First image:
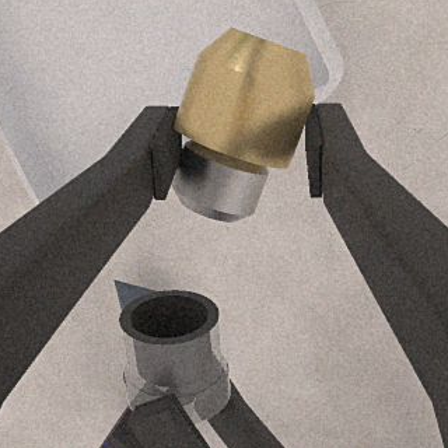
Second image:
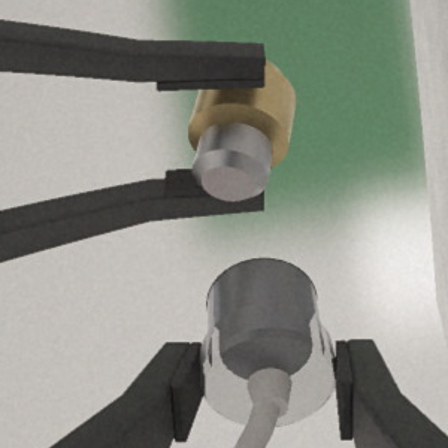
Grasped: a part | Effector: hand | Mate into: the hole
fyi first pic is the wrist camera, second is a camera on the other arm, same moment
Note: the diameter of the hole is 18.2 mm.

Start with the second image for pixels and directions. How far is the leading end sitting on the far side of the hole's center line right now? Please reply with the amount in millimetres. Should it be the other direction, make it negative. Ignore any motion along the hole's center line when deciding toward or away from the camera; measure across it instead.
-12
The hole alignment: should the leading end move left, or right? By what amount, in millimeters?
6 mm right
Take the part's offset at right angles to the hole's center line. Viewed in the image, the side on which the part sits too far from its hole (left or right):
Left
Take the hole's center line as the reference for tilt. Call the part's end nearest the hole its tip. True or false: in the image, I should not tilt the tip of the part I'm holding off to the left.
True
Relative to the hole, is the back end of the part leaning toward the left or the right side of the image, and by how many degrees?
Toward the right side, 11 degrees
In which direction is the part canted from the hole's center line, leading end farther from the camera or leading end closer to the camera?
farther
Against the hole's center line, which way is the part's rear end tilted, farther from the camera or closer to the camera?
closer
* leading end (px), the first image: [208, 209]
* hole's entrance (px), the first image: [169, 315]
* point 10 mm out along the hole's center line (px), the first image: [164, 278]
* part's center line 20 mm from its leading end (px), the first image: [241, 117]
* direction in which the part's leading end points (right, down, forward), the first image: [-0.34, 0.94, 0.06]
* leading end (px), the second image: [227, 184]
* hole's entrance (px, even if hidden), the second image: [262, 303]
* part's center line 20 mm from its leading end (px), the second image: [241, 122]
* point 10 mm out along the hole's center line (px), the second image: [259, 275]
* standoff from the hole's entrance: 30 mm
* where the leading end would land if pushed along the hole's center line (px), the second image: [229, 258]
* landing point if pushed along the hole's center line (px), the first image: [217, 331]
